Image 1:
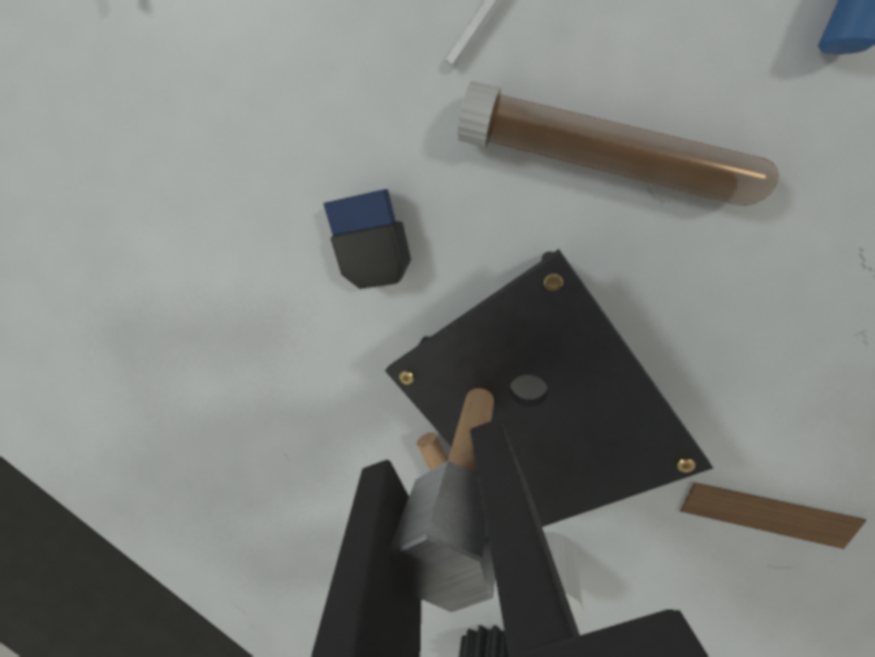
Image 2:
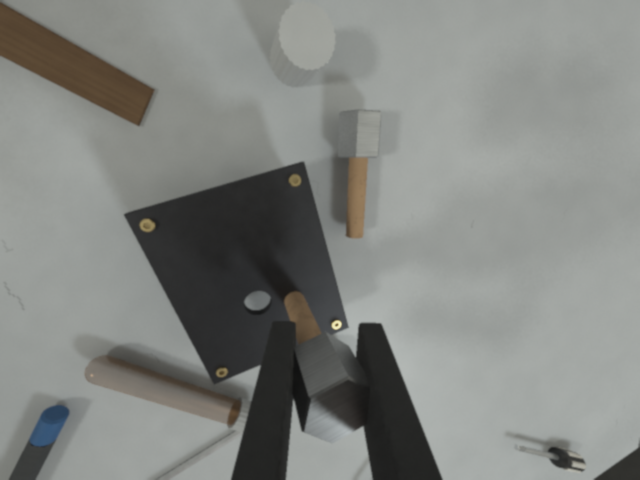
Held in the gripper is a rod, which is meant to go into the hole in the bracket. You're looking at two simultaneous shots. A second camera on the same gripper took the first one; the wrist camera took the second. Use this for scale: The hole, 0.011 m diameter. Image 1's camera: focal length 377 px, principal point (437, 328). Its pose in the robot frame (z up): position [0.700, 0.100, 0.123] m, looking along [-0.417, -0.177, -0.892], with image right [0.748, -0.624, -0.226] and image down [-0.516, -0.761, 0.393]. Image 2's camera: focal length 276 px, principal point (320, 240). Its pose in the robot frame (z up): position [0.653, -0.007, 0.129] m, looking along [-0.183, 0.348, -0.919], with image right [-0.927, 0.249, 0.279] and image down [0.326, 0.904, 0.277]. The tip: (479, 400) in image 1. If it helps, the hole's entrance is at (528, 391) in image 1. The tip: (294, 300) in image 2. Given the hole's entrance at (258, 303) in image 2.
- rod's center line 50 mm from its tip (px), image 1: (445, 549)
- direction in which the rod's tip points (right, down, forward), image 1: [0.23, -0.39, 0.89]
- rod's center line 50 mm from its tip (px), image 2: (332, 394)
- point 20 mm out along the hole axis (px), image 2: (262, 331)
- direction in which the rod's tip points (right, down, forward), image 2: [-0.28, -0.28, 0.92]
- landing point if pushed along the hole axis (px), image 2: (294, 300)
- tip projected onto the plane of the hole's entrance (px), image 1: (479, 400)

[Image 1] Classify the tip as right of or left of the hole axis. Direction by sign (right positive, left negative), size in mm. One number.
-13.9

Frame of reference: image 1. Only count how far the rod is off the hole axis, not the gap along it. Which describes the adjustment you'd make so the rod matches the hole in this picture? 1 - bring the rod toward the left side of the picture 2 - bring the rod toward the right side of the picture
2

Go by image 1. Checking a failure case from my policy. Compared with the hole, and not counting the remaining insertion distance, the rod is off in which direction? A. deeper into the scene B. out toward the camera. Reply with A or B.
A

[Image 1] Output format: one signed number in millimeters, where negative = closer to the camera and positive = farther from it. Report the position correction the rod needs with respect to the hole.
-5.8

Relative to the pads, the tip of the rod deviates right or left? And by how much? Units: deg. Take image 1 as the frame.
right, 15.5°
